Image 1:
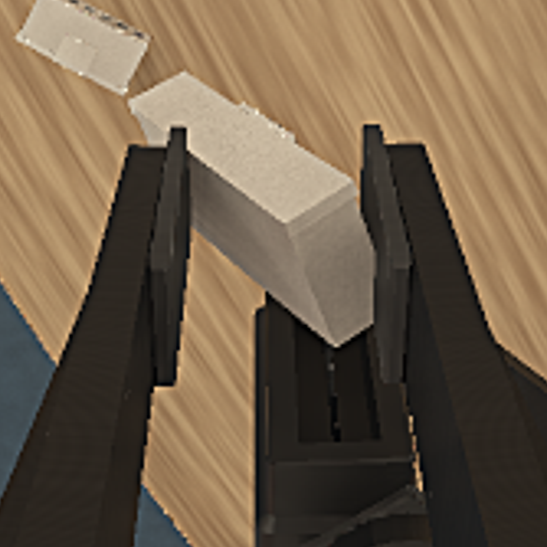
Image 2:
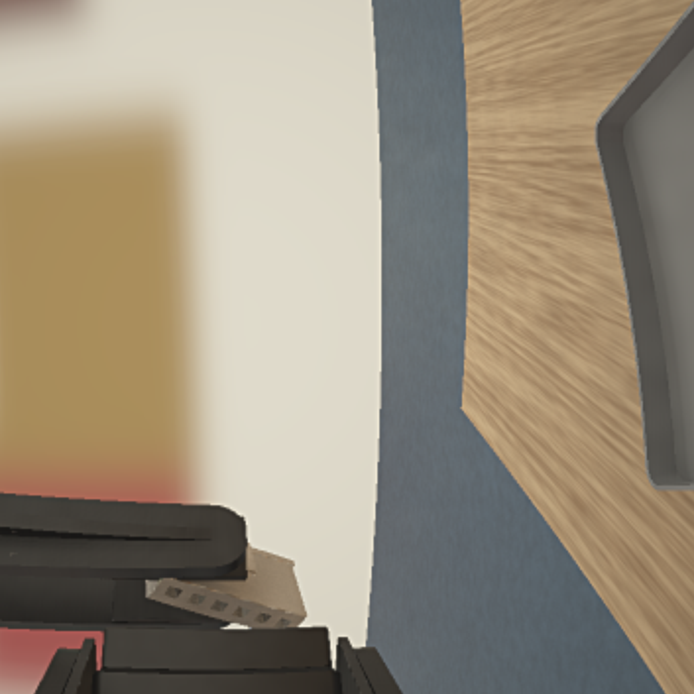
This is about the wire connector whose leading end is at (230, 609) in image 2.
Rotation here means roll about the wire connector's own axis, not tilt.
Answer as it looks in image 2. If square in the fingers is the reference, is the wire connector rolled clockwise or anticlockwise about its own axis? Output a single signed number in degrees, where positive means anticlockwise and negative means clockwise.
-31
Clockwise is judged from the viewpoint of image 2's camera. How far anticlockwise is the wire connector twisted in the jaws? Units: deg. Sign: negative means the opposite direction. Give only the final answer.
-31
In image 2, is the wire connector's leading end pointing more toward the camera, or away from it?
toward
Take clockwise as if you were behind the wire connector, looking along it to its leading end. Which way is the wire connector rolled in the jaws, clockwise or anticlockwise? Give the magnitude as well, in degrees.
31 deg anticlockwise
